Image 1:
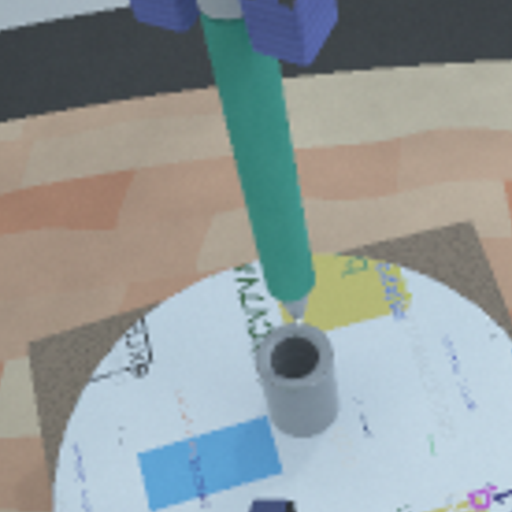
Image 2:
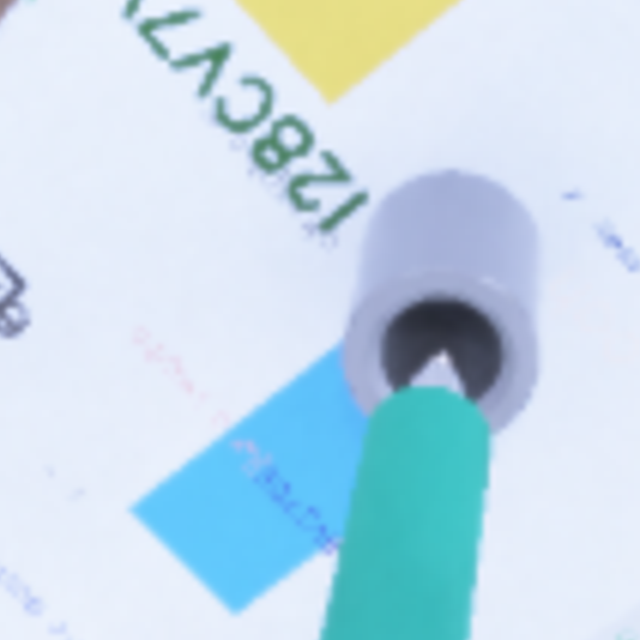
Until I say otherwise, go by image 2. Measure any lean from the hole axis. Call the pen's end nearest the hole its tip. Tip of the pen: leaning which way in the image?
Right
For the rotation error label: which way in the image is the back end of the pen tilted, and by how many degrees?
Left, 2°
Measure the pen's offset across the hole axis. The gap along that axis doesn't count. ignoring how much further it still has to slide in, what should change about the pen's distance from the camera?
make it farther
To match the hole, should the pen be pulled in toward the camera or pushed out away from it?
Pushed out
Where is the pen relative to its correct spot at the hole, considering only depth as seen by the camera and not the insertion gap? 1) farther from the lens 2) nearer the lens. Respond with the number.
2
